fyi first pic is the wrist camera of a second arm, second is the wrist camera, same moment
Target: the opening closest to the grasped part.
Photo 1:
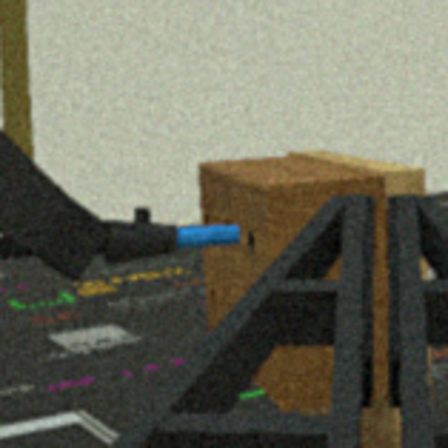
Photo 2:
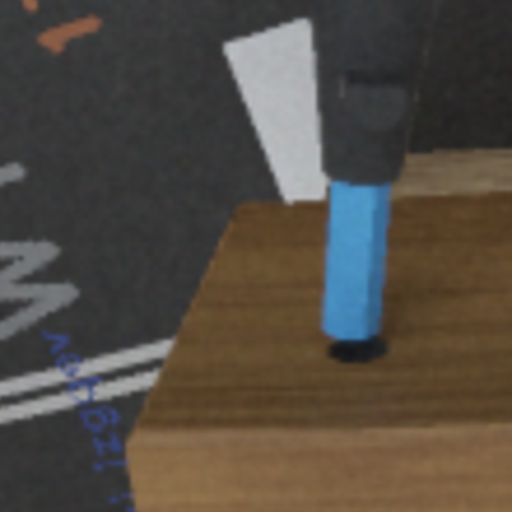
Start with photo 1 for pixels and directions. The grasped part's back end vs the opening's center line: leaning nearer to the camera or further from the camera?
Further
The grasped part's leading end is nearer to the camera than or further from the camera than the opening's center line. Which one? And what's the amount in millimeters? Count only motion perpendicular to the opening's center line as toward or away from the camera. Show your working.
Photo 1: tip at (238, 234), opening at (251, 241)
Photo 2: tip at (350, 328), opening at (358, 349)
Let g be the gap along the axis, d the offset away from photo 1's camera, and s the offset downward in photo 1
s ≈ -2.0 mm
In photo 1 it looks 2.8 mm out along the axis: 0.97 g + 0.24 d = 2.8
In photo 2 it looks -0.5 mm across the axis (right is positive): 1.0 d - 0.02 s = -0.5
Solving: g = 3.0 mm, d = -0.5 mm
Answer: 0.5 mm nearer
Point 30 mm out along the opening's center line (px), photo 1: (123, 253)
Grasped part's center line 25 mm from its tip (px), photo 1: (130, 240)
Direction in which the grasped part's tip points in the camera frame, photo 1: [0.97, -0.05, 0.23]
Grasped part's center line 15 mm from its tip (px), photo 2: (362, 160)
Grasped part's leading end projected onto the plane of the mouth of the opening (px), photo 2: (354, 360)
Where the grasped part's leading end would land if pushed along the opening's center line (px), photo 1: (250, 233)
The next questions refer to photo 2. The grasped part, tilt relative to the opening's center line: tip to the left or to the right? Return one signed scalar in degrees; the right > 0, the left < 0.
-8
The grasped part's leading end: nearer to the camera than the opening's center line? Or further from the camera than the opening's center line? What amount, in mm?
2.0 mm nearer
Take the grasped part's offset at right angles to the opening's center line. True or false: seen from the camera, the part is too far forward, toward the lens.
True
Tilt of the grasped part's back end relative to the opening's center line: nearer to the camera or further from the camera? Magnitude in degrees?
2 degrees nearer
